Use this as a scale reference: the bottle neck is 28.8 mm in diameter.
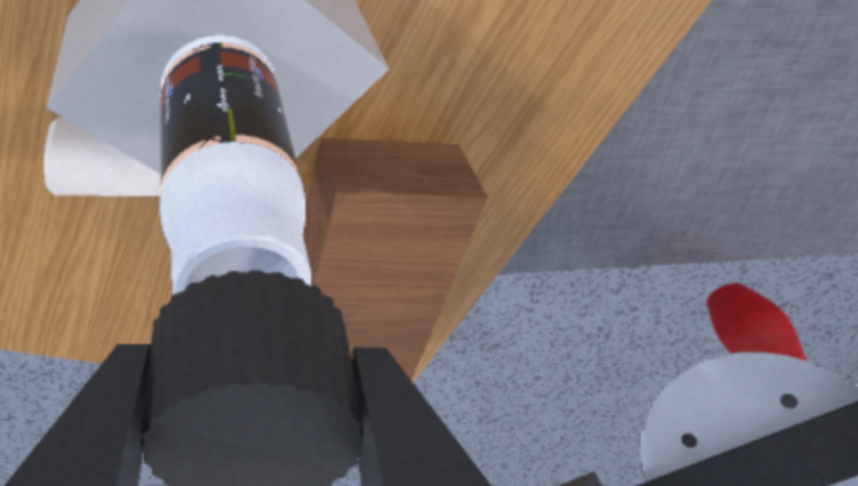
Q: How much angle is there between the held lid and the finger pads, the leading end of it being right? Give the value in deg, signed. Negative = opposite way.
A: -2
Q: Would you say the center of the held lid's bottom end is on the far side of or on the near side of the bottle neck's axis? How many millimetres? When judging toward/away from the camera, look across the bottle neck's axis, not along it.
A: 6.7 mm to the near side
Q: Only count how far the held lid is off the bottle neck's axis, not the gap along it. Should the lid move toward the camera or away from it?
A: away
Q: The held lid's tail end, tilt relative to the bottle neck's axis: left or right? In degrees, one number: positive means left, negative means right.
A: 4
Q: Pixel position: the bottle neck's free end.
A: (242, 288)
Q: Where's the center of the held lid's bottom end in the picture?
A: (248, 337)
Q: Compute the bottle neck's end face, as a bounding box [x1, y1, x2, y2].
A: [175, 239, 308, 332]
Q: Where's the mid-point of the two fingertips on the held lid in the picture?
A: (251, 364)
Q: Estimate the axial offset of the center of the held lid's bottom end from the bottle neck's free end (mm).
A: 18.5
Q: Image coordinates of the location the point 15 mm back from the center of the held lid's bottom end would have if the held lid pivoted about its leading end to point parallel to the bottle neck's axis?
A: (257, 409)
